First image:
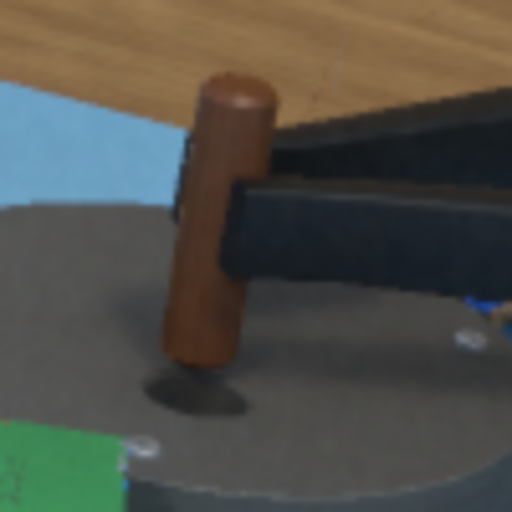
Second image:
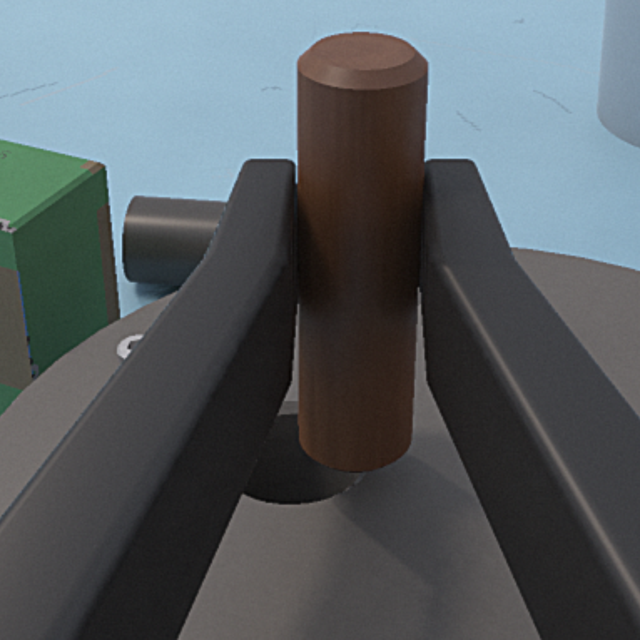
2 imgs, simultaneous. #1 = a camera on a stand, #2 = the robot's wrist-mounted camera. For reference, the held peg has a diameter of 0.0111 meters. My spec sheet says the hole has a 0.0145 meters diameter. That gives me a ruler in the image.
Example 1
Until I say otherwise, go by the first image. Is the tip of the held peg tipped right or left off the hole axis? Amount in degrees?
1° right
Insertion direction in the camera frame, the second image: [-0.01, 0.87, 0.50]
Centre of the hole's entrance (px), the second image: (292, 450)
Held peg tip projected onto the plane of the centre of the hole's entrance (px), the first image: (194, 372)
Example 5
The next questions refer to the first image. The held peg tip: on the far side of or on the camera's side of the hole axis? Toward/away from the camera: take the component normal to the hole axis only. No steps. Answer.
Far side
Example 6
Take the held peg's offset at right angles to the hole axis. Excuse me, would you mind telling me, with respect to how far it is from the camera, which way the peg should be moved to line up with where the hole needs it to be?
Nearer the camera
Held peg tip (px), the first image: (197, 356)
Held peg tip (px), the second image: (355, 444)
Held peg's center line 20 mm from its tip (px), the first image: (217, 226)
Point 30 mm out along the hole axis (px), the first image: (233, 196)
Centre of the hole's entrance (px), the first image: (198, 392)
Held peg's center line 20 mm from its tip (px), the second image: (358, 269)
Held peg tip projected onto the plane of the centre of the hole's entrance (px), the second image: (355, 464)
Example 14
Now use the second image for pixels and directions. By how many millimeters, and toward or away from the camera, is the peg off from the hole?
2.3 mm toward the camera.
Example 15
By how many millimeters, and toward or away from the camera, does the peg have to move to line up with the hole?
2.3 mm away from the camera.
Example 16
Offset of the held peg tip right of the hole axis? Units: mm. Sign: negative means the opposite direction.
6.2
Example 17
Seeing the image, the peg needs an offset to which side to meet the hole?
The left
